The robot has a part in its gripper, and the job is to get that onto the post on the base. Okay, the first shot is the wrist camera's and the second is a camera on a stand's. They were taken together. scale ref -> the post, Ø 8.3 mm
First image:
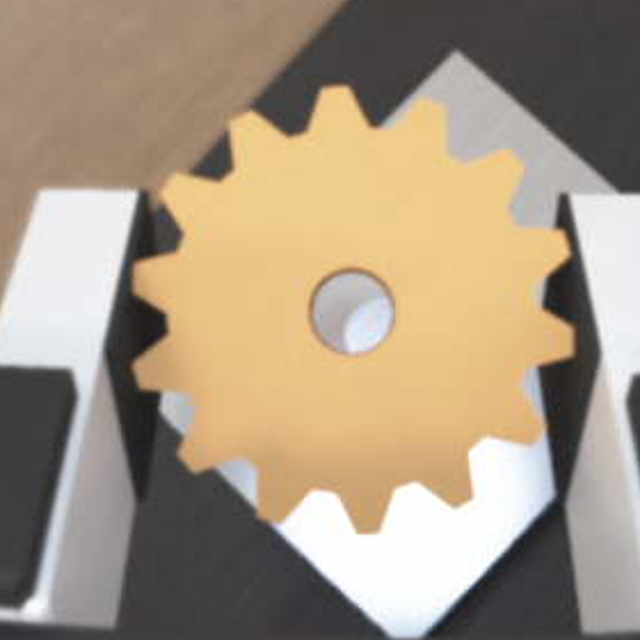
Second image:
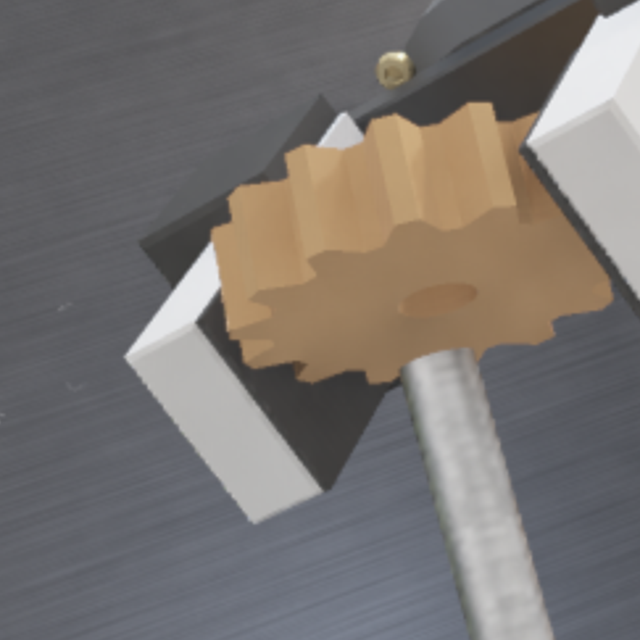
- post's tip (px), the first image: (382, 334)
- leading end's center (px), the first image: (352, 313)
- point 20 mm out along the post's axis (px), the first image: (378, 303)
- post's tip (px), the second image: (436, 361)
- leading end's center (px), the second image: (438, 300)
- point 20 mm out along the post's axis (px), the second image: (388, 184)
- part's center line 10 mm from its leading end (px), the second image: (418, 214)
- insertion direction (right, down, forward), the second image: [0.26, 0.90, -0.35]
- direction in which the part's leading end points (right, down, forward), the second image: [0.21, 0.85, -0.49]
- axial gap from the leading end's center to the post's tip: 6 mm
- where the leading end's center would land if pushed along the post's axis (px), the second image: (451, 350)
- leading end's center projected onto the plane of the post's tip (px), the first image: (354, 321)
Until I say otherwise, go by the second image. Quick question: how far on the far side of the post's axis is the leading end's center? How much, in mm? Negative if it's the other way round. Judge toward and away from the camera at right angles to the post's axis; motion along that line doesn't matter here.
-3
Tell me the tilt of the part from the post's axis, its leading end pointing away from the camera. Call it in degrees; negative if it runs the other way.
-9
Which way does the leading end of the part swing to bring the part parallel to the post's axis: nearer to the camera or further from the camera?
further
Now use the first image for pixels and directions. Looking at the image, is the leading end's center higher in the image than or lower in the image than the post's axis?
higher
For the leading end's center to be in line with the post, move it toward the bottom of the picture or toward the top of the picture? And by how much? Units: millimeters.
down, 2 mm
